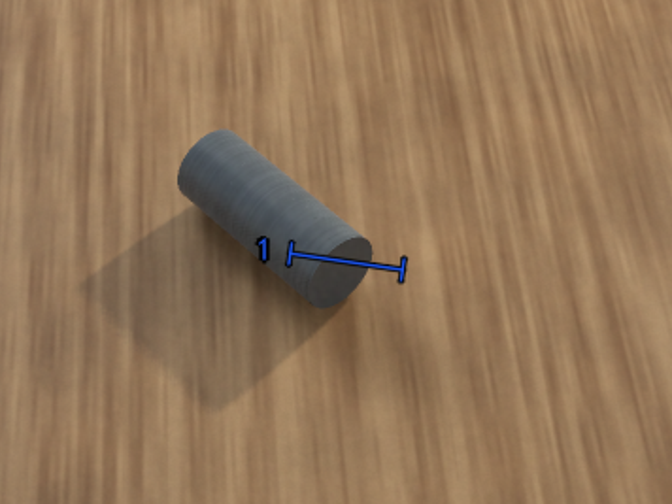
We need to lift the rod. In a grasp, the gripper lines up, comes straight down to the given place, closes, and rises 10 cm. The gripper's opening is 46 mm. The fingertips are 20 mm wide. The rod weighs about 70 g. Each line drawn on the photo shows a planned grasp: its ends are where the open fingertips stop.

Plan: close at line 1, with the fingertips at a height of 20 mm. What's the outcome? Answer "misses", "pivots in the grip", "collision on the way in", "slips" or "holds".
collision on the way in
